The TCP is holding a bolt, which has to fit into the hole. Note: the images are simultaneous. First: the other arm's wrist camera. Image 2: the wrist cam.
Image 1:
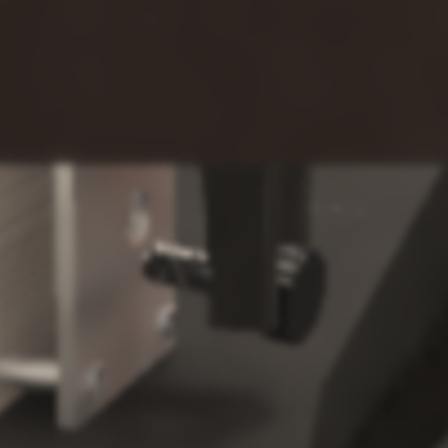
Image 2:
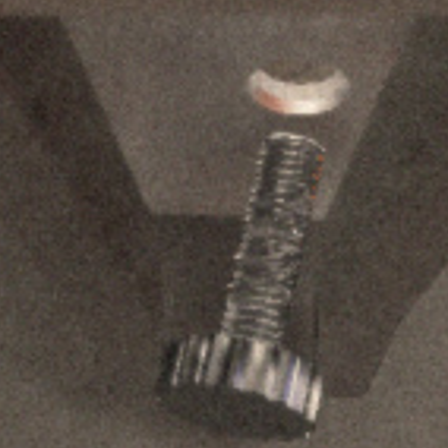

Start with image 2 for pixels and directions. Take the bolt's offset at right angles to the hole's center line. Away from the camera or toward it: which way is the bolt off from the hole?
away
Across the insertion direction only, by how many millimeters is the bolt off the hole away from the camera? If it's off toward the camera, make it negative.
+7 mm
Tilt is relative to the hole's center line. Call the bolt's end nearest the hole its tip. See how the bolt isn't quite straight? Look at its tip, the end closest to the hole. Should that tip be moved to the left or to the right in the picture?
Left
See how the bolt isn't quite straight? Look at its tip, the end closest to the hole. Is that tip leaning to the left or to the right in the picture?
Right
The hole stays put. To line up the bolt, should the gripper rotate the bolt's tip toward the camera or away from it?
Rotate the tip 3° away from the camera.
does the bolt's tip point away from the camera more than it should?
no
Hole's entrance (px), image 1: (138, 217)
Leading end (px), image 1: (151, 263)
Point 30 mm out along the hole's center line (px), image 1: (331, 235)
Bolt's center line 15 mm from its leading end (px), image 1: (238, 282)
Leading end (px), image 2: (293, 147)
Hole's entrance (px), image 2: (298, 88)
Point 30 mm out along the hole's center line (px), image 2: (285, 403)
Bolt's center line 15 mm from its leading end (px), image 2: (260, 296)
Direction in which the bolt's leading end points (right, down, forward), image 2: [0.21, -0.93, 0.31]
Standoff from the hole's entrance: 2 mm
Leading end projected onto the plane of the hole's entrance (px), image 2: (294, 126)
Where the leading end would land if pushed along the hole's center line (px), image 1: (137, 261)
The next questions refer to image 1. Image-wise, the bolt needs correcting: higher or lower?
Higher
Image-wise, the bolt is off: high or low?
Low
